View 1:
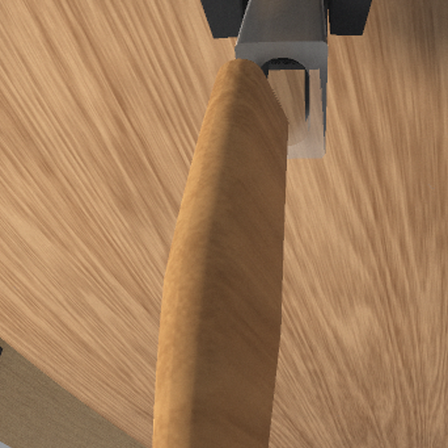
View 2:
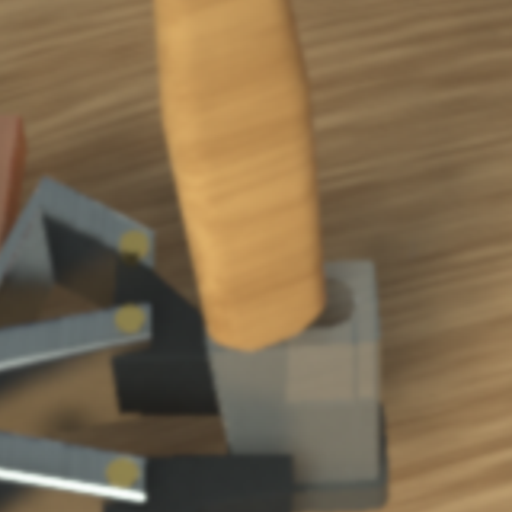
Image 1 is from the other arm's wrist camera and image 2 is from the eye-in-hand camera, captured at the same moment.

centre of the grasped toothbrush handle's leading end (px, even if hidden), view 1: (255, 89)
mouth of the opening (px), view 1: (283, 104)
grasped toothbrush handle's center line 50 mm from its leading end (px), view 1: (216, 412)
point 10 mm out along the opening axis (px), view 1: (281, 141)
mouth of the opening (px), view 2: (291, 304)
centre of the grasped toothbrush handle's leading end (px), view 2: (269, 330)
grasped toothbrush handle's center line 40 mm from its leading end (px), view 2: (235, 97)
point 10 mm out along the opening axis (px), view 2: (286, 255)
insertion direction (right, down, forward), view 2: [0.11, 0.43, 0.90]
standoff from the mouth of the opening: 0 mm
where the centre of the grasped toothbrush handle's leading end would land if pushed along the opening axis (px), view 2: (269, 331)
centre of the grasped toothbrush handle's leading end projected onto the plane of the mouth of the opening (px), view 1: (255, 88)

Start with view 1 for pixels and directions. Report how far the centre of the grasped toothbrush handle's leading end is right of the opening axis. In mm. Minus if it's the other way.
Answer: -4

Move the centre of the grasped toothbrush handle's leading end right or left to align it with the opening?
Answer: right

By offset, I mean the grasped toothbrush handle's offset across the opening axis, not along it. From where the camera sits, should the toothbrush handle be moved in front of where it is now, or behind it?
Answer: behind

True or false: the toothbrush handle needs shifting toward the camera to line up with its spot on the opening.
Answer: False

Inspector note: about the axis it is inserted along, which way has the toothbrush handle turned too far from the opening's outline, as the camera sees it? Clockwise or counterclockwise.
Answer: counterclockwise

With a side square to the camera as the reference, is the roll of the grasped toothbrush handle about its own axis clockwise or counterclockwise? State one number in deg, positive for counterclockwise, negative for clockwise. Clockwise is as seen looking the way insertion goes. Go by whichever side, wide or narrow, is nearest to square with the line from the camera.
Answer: +33
